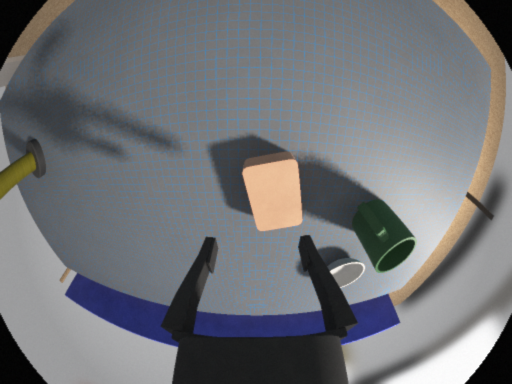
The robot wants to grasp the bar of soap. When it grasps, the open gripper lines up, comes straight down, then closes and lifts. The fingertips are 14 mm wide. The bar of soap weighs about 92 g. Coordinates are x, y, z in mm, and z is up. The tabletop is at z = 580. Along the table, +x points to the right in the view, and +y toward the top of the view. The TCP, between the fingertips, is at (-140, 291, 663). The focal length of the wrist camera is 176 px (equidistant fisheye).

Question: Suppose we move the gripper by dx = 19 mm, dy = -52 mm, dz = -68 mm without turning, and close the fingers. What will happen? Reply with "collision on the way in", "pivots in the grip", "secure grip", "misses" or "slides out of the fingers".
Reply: misses

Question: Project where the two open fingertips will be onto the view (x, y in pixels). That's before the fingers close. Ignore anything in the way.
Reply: (245, 232) and (297, 230)
